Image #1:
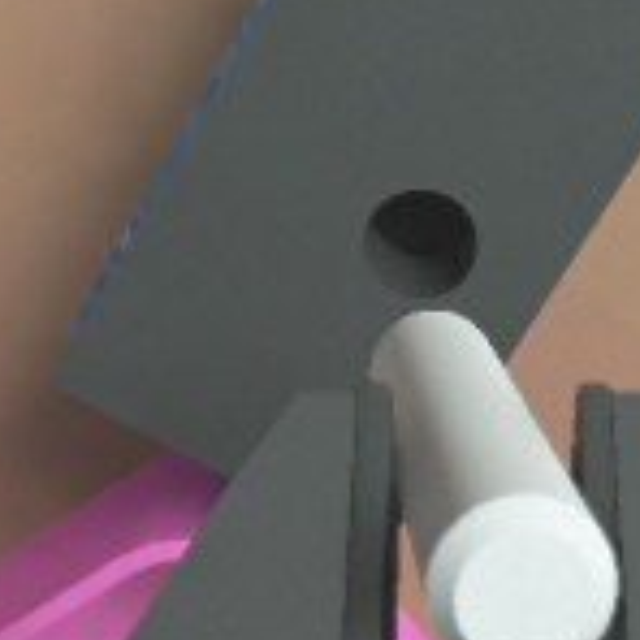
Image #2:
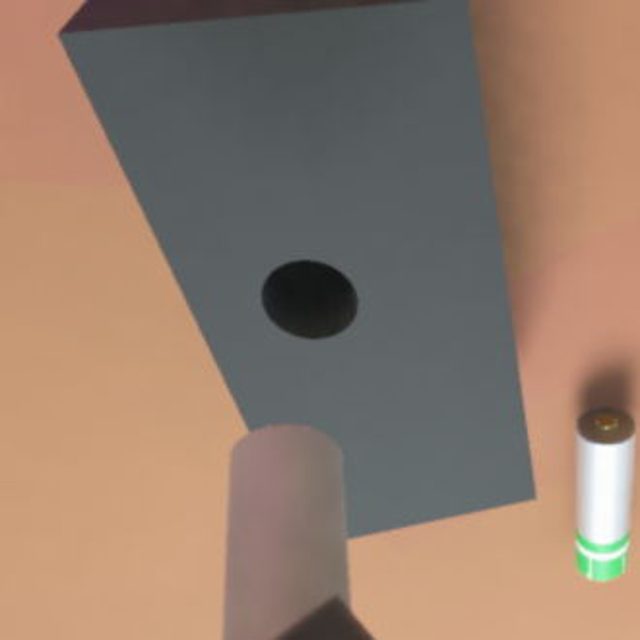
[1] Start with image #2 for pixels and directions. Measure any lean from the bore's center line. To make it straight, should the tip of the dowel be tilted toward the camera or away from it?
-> The tip should be tilted 10° away from the camera.
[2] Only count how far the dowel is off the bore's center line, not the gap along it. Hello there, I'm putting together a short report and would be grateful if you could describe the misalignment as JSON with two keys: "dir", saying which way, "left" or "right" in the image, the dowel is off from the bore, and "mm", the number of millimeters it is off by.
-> {"dir": "left", "mm": 2}
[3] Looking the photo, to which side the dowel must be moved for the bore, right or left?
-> Right
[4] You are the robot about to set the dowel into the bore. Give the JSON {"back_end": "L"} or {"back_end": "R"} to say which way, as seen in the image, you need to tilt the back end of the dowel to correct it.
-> {"back_end": "L"}
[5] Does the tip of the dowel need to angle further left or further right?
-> Further right
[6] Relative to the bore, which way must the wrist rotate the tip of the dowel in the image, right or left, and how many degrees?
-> Right, 2 degrees
